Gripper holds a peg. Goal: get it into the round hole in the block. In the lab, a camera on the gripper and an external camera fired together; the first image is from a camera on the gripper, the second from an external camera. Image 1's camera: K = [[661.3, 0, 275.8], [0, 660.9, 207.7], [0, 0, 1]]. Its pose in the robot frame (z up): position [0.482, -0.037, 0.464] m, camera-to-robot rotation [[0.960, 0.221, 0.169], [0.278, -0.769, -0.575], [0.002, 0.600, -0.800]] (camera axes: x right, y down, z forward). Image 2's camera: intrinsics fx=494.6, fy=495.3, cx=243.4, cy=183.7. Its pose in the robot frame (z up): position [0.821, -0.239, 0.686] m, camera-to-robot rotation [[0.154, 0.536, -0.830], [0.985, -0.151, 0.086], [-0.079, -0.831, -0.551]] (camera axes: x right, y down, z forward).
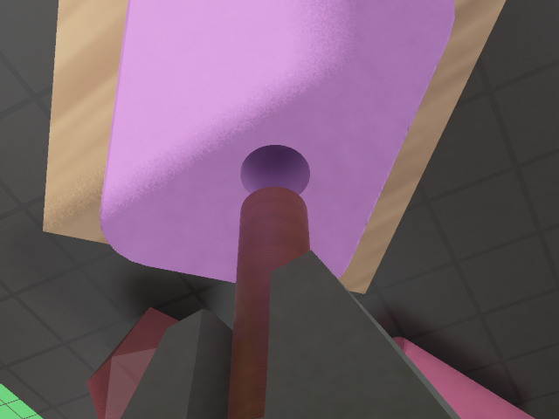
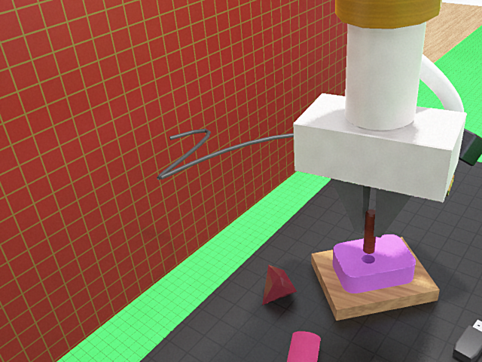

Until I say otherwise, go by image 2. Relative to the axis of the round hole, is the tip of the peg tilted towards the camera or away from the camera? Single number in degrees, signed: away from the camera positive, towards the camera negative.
0.1
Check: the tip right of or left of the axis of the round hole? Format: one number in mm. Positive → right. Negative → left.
-0.3
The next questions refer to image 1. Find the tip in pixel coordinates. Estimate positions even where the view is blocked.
(273, 208)
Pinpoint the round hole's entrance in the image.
(275, 174)
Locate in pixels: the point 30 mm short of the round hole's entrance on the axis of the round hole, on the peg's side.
(275, 298)
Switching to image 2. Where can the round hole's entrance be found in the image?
(368, 259)
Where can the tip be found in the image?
(368, 251)
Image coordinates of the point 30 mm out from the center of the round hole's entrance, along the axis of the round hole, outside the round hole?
(370, 233)
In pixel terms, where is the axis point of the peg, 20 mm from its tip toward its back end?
(370, 234)
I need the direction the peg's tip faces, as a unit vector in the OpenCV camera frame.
[0.07, 0.83, 0.55]
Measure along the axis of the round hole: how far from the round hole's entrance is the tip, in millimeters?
9.4 mm
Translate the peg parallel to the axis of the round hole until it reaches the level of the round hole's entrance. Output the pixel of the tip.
(368, 259)
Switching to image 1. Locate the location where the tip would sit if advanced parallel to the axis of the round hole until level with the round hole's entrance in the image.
(273, 175)
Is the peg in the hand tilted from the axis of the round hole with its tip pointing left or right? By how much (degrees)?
0.2 deg left
